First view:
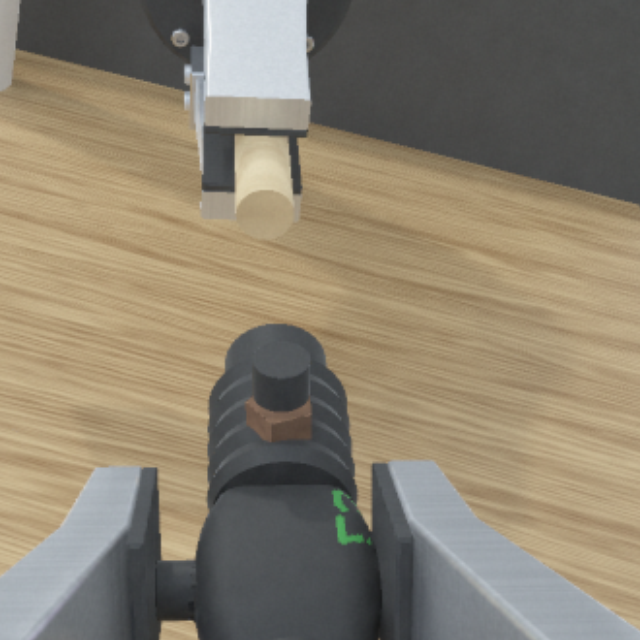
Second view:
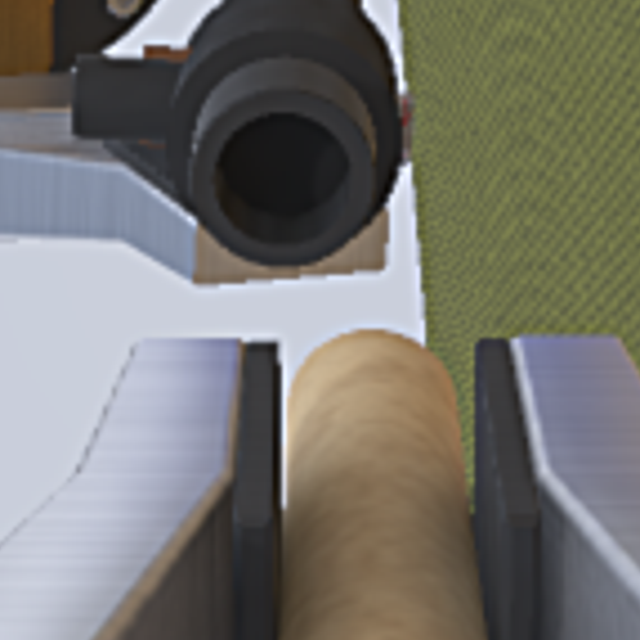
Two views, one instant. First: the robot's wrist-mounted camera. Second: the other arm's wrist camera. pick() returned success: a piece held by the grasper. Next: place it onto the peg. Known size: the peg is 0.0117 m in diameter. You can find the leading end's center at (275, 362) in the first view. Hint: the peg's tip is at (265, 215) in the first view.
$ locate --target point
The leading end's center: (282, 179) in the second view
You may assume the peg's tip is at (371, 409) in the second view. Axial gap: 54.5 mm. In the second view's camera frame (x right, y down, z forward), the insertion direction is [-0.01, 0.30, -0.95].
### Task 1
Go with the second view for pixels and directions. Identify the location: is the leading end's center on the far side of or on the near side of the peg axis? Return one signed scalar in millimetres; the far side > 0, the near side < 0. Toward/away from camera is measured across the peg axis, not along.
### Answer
-0.3
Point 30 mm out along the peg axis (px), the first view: (269, 305)
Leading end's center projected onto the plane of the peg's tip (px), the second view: (271, 405)
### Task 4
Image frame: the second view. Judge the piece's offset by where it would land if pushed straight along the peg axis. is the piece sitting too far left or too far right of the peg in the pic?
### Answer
too far left
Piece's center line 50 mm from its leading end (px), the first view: (287, 603)
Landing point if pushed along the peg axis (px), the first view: (265, 185)
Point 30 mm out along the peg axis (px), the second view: (365, 272)
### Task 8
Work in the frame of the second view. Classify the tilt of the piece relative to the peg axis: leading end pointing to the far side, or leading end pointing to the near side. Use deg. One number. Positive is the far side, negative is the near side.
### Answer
0
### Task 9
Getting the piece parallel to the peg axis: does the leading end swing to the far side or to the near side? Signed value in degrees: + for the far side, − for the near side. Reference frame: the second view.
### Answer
0
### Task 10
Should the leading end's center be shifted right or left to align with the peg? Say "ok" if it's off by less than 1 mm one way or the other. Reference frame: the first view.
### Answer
ok
